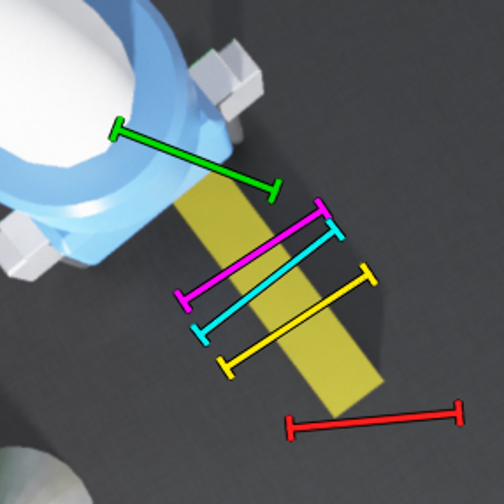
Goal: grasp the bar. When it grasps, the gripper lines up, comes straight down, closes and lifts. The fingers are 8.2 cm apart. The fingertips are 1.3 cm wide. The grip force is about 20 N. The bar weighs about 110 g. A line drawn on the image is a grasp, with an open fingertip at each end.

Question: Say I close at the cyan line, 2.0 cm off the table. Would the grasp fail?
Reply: No
